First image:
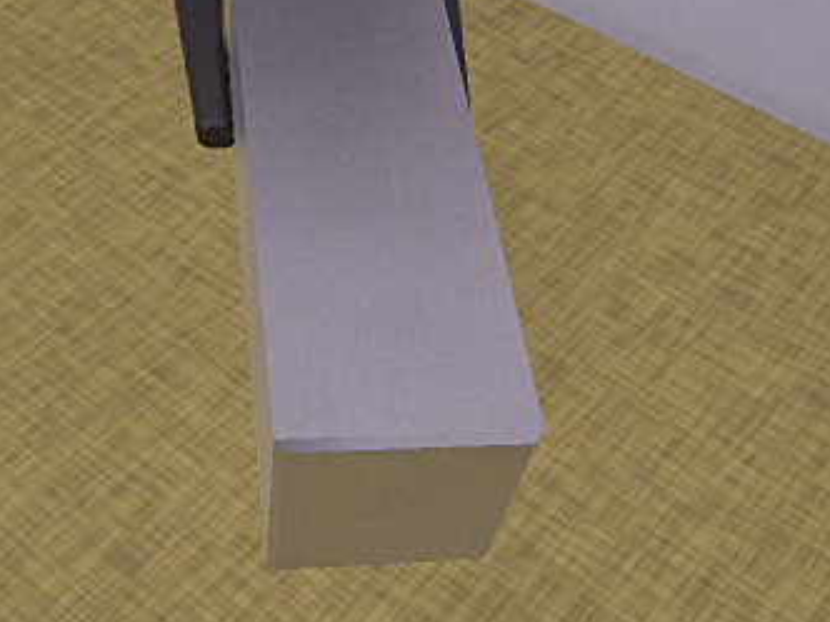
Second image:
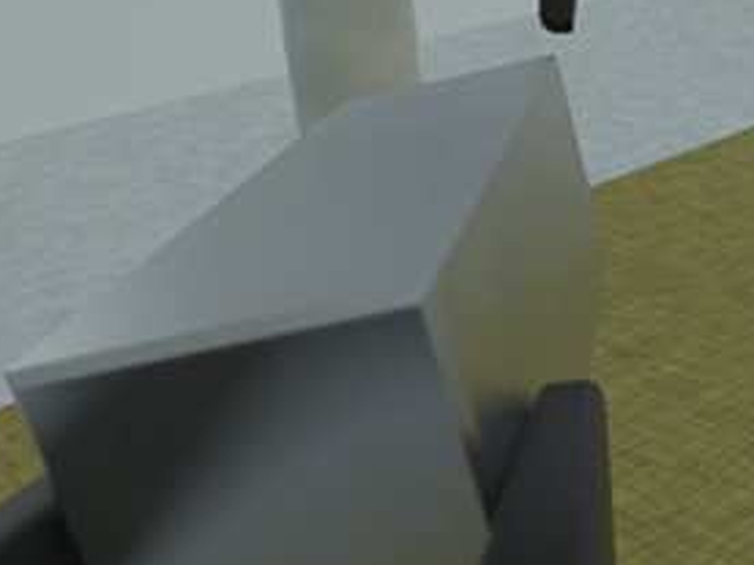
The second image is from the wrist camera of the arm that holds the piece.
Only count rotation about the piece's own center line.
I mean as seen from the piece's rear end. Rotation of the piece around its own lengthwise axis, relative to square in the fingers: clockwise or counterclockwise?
Counterclockwise

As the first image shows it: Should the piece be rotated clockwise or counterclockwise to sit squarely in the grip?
Counterclockwise
